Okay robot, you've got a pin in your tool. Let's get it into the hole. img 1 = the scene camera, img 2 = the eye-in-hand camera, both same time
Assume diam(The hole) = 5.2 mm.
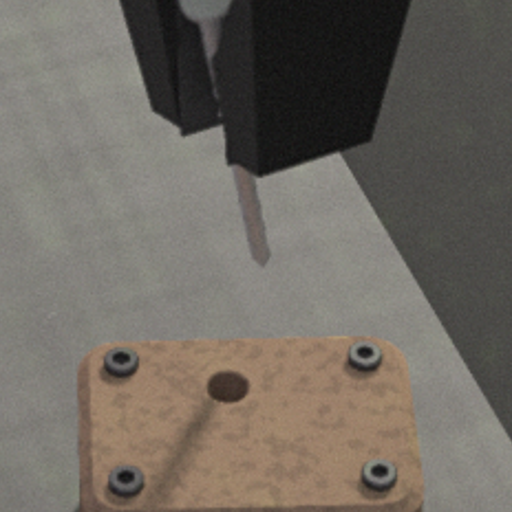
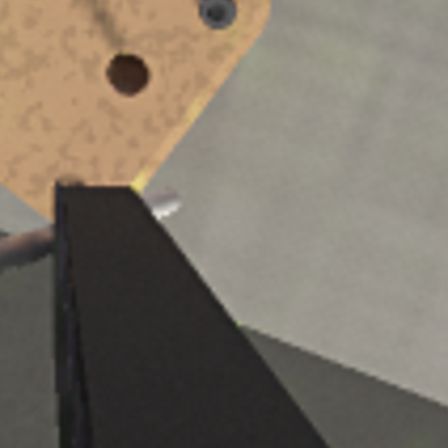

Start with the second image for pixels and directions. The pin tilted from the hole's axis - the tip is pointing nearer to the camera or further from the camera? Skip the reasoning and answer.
Further
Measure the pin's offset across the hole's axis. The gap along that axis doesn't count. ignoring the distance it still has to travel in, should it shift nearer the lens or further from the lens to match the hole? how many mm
nearer the lens, 7.7 mm
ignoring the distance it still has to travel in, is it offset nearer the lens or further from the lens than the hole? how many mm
further from the lens, 7.7 mm
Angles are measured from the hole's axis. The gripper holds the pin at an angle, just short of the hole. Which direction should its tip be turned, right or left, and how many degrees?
Left, 16 degrees
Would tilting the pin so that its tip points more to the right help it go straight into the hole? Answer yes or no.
no
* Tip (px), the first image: (263, 266)
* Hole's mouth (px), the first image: (227, 386)
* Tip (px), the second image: (179, 197)
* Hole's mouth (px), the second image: (127, 74)
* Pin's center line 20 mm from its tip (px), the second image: (114, 218)
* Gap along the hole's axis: 9.1 mm
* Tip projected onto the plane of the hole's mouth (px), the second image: (188, 164)
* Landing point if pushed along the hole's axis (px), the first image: (261, 316)
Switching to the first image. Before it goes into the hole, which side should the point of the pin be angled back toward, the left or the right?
It should be angled back toward the left.
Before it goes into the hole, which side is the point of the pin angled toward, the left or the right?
It's angled toward the right.
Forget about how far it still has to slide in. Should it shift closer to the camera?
Yes
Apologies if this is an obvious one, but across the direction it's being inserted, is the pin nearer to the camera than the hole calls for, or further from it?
further
